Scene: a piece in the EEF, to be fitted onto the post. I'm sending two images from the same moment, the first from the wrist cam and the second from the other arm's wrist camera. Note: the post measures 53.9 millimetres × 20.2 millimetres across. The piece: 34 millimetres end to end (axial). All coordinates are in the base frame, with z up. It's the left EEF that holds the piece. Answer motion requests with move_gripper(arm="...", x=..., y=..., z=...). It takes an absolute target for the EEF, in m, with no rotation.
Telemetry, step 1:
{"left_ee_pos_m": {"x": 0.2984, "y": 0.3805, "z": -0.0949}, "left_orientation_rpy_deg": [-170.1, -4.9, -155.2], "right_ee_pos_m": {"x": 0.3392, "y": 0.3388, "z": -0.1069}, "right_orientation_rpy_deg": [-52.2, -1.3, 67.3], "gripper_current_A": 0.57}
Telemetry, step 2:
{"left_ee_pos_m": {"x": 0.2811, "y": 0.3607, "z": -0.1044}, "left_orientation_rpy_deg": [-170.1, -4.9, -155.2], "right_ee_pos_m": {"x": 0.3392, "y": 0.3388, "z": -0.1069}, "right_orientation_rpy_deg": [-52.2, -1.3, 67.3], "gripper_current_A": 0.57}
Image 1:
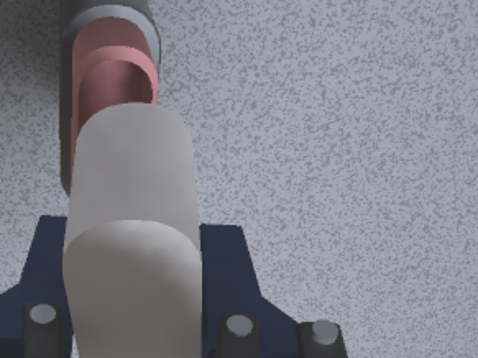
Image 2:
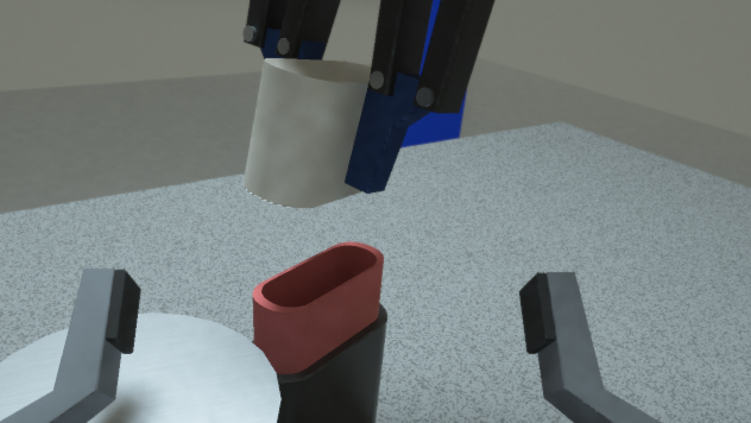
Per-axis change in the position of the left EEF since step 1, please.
{"x": -0.0173, "y": -0.0198, "z": -0.0095}
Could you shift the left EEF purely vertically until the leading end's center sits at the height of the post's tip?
move_gripper(arm="left", x=0.2811, y=0.3607, z=-0.1351)
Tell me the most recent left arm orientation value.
[-170.1, -4.9, -155.2]
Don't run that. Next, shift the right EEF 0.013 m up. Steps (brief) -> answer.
Now at {"x": 0.3392, "y": 0.3388, "z": -0.1069}
Move by {"x": 0.0000, "y": 0.0000, "z": 0.0130}
x: 0.3392 + 0.0000 = 0.3392
y: 0.3388 + 0.0000 = 0.3388
z: -0.1069 + 0.0130 = -0.0939
Final answer: move_gripper(arm="right", x=0.3392, y=0.3388, z=-0.0939)
